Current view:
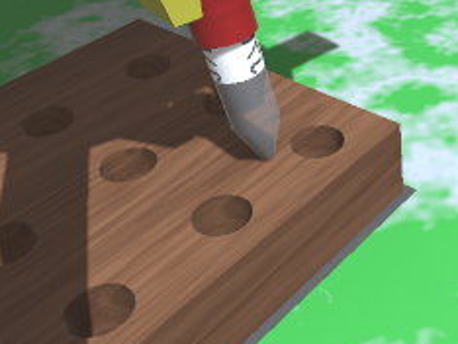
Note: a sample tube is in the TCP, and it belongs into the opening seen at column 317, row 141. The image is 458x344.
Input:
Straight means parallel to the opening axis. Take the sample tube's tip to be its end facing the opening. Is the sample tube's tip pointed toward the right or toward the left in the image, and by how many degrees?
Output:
Toward the right, 7°

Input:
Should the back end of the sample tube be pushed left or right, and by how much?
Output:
Right, 7°

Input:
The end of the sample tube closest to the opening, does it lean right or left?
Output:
It leans right.

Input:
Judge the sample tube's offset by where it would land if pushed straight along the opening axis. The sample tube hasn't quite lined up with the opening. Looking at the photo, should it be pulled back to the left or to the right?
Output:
It should be pulled back to the right.

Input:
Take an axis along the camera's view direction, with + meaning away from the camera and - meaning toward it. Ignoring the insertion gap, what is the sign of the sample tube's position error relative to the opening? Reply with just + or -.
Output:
-

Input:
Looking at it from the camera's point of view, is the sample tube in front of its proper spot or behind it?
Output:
front

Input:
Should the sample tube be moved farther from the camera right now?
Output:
Yes

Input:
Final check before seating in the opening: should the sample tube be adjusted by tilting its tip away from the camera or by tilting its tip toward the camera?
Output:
It should be adjusted by tilting its tip 5° away from the camera.

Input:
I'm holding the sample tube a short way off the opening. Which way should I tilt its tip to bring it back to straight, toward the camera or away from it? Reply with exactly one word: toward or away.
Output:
away

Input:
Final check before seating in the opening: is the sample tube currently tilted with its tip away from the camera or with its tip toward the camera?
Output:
It is tilted with its tip 5° toward the camera.
